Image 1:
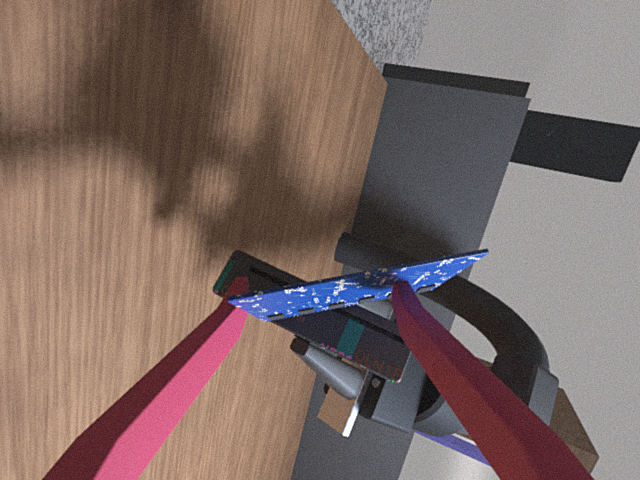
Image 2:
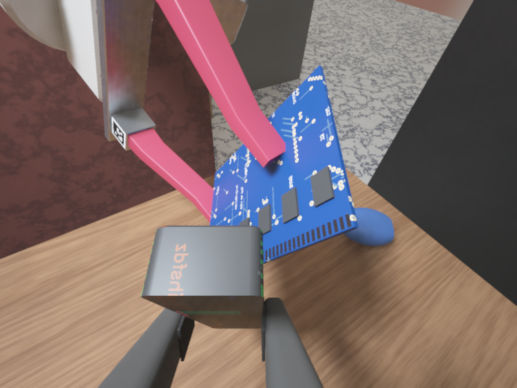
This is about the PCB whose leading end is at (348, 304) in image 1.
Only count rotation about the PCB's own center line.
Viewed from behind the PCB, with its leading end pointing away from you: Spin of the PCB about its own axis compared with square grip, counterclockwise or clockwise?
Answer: counterclockwise
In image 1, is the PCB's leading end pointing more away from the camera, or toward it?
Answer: away
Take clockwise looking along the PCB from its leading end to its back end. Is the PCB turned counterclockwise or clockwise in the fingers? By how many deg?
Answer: 10° clockwise
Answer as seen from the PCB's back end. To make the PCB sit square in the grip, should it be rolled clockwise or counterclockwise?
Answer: clockwise
